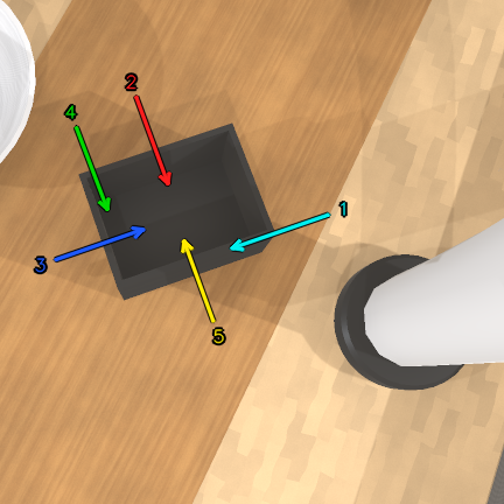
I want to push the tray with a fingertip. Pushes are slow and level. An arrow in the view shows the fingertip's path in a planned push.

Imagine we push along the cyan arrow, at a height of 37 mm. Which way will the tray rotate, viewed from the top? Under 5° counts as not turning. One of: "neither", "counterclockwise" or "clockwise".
clockwise
